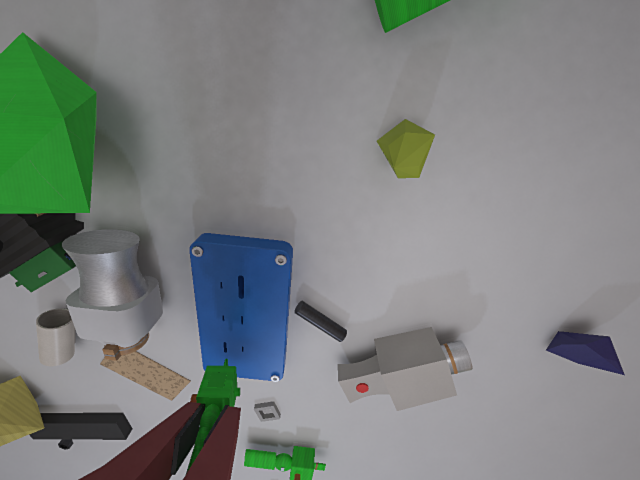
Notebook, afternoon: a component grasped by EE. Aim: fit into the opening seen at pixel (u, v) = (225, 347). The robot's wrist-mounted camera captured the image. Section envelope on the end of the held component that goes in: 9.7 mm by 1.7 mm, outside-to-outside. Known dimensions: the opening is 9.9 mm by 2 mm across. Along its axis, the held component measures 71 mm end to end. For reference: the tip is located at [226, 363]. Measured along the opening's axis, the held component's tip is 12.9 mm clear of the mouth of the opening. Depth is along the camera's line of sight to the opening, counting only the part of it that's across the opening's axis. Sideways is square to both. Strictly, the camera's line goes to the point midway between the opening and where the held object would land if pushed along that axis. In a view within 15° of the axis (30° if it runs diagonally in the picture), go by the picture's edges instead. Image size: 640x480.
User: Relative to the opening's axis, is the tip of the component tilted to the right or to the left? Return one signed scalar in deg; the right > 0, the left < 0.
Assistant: -5.7
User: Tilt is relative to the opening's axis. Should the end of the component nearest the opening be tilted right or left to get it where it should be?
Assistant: right
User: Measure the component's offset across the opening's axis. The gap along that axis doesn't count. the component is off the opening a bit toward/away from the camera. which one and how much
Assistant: toward, 2.2 mm
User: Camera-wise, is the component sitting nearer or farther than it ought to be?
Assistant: nearer
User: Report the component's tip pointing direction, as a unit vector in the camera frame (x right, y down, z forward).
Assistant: [-0.04, -0.48, 0.87]
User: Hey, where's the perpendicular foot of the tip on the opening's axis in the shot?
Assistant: [218, 363]
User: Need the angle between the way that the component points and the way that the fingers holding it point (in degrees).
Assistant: 31.1°
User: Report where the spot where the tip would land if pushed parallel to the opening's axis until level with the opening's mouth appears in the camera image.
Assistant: [232, 347]
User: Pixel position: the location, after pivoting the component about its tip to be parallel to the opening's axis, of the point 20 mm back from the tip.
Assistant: [215, 392]
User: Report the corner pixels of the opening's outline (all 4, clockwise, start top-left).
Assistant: [223, 341], [226, 342], [227, 352], [224, 352]
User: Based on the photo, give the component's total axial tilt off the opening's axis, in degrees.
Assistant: 5.7°
